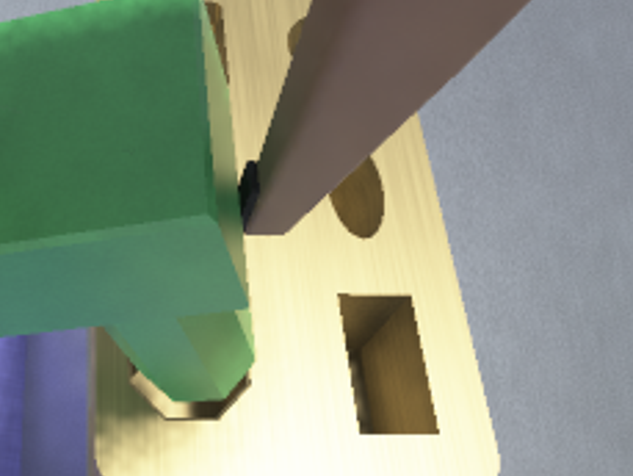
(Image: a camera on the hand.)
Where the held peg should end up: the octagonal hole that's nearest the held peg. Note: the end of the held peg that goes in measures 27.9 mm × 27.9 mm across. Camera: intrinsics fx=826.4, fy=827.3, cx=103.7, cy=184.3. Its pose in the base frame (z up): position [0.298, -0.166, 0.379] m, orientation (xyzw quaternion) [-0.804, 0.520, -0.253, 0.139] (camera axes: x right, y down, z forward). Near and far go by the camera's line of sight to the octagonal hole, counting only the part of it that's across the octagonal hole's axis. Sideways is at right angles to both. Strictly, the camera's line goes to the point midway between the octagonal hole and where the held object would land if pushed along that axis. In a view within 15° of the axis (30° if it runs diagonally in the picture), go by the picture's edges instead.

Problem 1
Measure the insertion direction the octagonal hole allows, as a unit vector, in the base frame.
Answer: [0.08, -0.21, -0.97]

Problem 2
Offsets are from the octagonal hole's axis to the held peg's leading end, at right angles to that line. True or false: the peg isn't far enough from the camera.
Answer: True

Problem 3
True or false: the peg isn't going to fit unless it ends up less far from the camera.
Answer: False

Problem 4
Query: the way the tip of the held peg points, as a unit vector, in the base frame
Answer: [0.16, -0.51, -0.85]

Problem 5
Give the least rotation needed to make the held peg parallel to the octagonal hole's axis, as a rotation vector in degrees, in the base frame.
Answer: [18, 5, 0]

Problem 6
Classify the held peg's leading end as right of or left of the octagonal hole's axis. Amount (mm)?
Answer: 0.6 mm right

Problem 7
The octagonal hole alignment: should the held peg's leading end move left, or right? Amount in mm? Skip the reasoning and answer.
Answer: 0.6 mm left

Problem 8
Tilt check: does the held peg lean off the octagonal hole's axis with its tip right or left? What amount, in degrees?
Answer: 17.8° right

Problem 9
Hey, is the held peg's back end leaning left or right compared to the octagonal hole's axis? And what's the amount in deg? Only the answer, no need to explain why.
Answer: 17.8° left

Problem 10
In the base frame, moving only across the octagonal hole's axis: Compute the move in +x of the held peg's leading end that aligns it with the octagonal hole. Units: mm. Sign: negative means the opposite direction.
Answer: 1.7

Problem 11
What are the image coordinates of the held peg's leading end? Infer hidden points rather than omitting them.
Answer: x=196, y=345

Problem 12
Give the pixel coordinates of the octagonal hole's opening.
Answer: x=188, y=359

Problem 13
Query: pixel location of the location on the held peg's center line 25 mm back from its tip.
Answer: x=173, y=305

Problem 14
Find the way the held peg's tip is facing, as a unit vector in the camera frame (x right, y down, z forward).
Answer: [0.29, 0.50, 0.82]

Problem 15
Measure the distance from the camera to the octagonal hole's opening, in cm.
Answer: 22.0 cm

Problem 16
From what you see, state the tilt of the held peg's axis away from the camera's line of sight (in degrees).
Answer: 22.7

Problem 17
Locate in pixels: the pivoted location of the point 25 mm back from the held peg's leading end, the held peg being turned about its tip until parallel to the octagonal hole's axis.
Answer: x=212, y=306

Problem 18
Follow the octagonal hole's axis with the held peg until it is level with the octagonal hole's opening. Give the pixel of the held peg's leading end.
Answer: x=188, y=366
